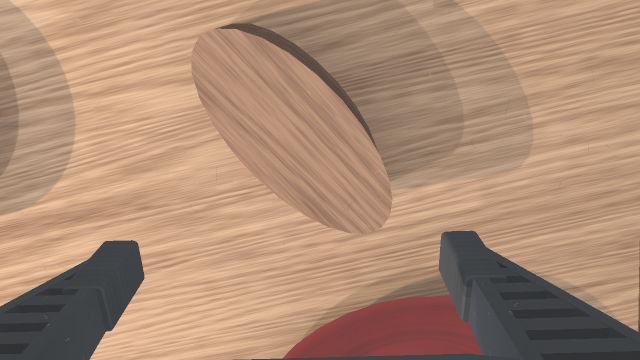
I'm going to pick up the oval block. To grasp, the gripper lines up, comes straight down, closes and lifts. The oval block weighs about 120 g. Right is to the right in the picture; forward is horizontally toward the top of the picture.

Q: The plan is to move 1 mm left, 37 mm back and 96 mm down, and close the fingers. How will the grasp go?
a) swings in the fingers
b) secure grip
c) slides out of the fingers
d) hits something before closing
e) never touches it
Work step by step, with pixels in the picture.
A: Open fingertips: (218, 222) and (384, 218)
Their height above the table: 26 mm
Way in: clear.
The fingers overlap it by 19 mm from their tips.
They meet a corner or a slope.
That's too steep for friction to hold.
Answer: c

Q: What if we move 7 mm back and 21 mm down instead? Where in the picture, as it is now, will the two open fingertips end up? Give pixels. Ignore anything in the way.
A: (168, 245) and (422, 237)

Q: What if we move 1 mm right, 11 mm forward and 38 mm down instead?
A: (178, 175) and (418, 168)

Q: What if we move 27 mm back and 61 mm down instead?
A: (201, 239) and (398, 234)

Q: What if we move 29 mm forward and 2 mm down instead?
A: (129, 161) and (447, 151)

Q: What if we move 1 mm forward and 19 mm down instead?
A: (162, 227) and (425, 220)

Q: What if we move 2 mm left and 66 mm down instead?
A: (192, 177) and (395, 171)

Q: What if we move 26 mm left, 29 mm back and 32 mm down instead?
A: (113, 280) and (340, 274)
